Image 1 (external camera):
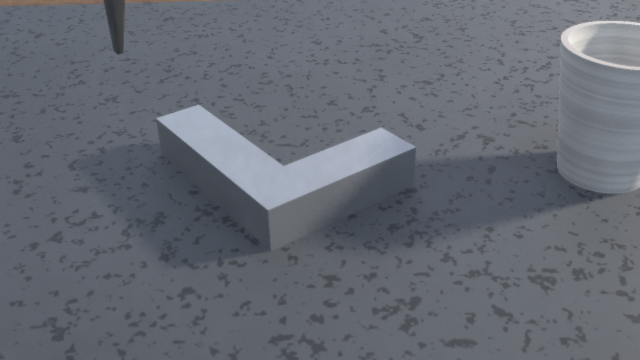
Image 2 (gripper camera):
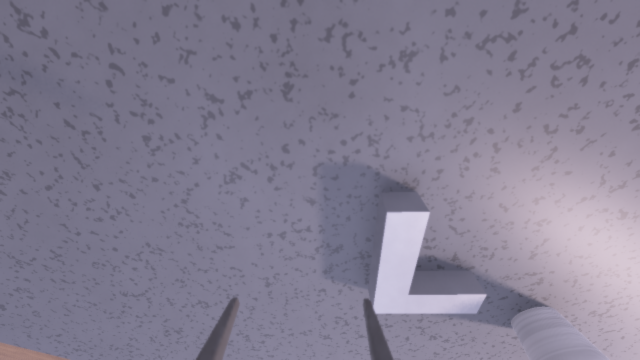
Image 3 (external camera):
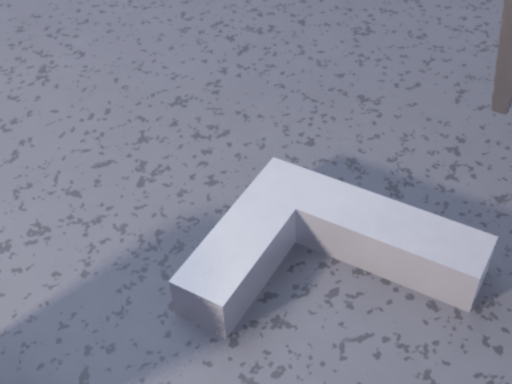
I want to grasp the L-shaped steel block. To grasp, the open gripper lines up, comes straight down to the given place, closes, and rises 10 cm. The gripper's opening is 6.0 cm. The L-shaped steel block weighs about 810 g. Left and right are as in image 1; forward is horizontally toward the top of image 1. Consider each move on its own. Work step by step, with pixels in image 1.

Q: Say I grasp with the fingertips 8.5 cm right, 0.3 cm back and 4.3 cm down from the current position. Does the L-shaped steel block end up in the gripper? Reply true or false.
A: Open fingertips: (189, 170) and (296, 132)
Their height above the table: 2.8 cm
Way in: clear.
Between the pads: nothing. They close 0.5 cm short of it.
Answer: false

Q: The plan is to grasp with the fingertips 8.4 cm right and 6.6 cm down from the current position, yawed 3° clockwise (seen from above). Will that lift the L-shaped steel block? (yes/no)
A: Open fingertips: (192, 206) and (298, 170)
Their height above the table: 0.5 cm
Way in: clear.
The fingers overlap it by 1.8 cm from their tips.
Width at the pads: 2.6 cm
Once gripped, the pads press on it head-on.
Weight: about 810 g
Center of mass: (273, 172), 1.6 cm horizontally from the middle of where it's gripped
The pads can hold that.
Answer: yes

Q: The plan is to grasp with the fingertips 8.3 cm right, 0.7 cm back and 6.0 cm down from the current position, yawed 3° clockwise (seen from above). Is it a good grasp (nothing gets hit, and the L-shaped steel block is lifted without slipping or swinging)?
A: Open fingertips: (188, 203) and (296, 166)
Their height above the table: 1.1 cm
Way in: clear.
The fingers overlap it by 1.2 cm from their tips.
Width at the pads: 2.6 cm
Once gripped, the pads press on it head-on.
Weight: about 810 g
Center of mass: (273, 172), 1.5 cm horizontally from the middle of where it's gripped
The pads can hold that.
Answer: Yes.

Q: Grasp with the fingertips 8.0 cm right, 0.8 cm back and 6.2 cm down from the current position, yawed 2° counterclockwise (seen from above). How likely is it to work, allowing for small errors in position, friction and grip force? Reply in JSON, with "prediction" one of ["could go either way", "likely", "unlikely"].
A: Open fingertips: (183, 212) and (287, 169)
Their height above the table: 0.9 cm
Way in: clear.
The fingers overlap it by 1.4 cm from their tips.
Width at the pads: 2.5 cm
Once gripped, the pads press on it head-on.
Weight: about 810 g
Center of mass: (273, 172), 1.5 cm horizontally from the middle of where it's gripped
The pads can hold that.
Answer: {"prediction": "likely"}
